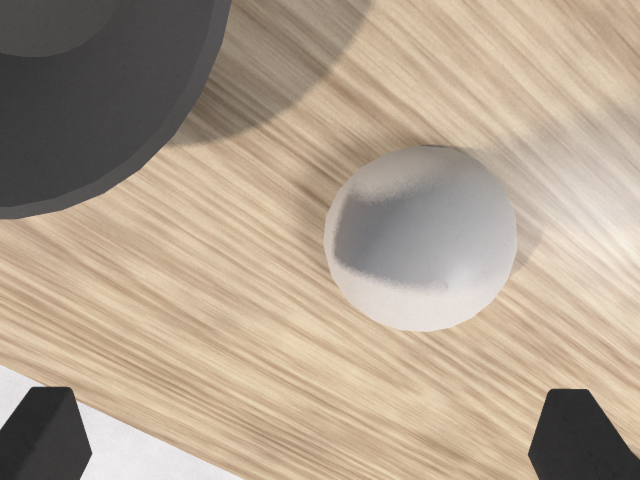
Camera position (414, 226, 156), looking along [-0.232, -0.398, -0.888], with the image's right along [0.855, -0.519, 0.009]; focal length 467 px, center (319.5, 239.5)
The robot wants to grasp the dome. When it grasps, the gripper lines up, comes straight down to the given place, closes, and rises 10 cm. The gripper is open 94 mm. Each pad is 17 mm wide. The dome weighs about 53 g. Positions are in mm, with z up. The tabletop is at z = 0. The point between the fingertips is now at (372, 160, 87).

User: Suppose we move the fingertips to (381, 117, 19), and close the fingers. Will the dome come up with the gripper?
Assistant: No

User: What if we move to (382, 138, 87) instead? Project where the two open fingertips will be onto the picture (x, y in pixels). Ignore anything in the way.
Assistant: (187, 463) and (611, 464)

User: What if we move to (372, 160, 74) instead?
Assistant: (108, 377) and (513, 378)

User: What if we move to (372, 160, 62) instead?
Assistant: (126, 344) and (496, 346)
